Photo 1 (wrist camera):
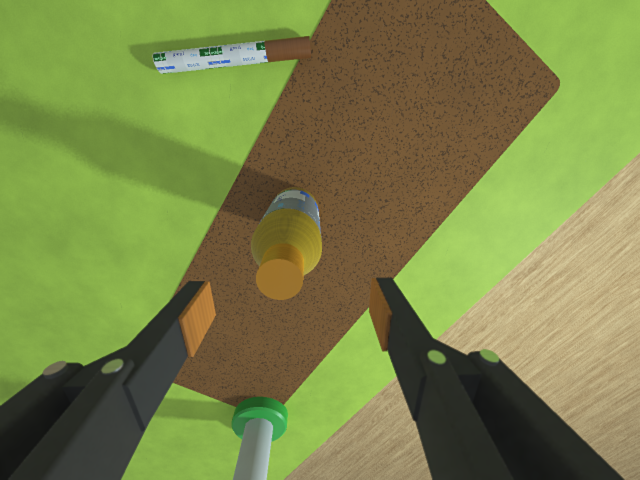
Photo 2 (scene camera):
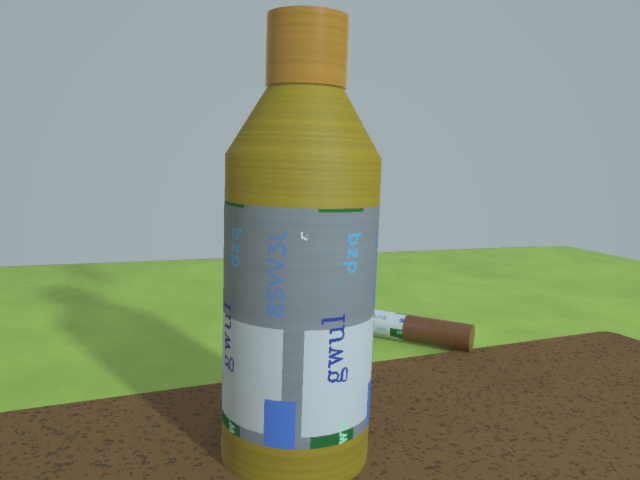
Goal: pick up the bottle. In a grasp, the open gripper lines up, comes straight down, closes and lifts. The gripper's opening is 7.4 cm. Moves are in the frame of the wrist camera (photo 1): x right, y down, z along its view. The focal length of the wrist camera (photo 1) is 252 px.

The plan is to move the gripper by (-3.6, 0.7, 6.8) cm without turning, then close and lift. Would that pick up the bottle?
No.

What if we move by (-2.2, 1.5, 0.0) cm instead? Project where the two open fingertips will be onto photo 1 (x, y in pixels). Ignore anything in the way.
(167, 329) and (324, 325)
